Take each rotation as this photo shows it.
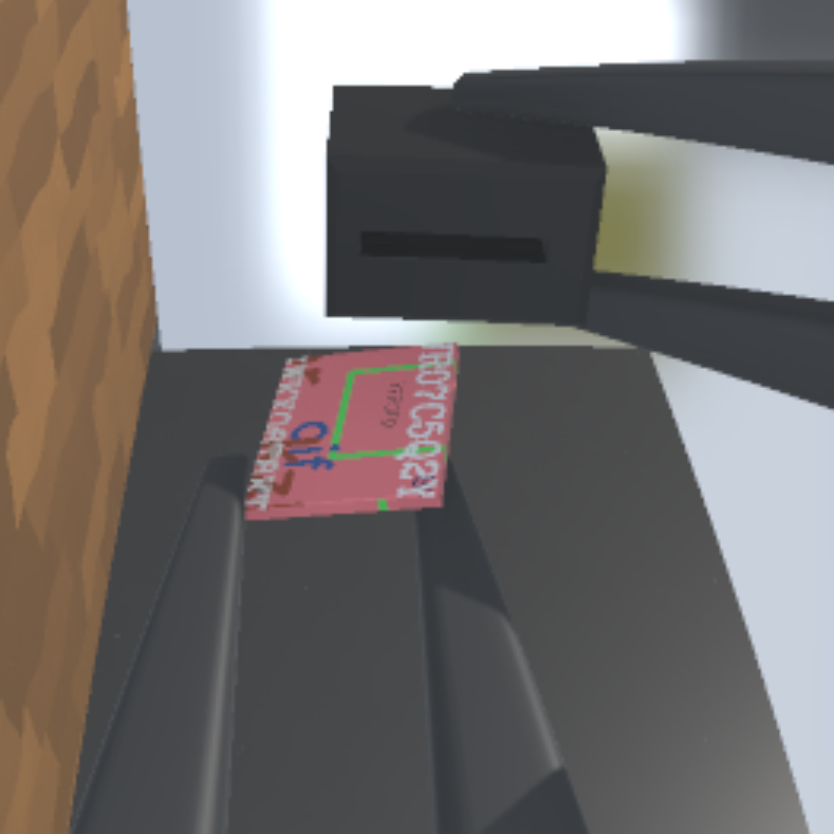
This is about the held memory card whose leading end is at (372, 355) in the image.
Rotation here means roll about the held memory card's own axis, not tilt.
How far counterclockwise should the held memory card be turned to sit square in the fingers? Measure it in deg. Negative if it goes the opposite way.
-12.8
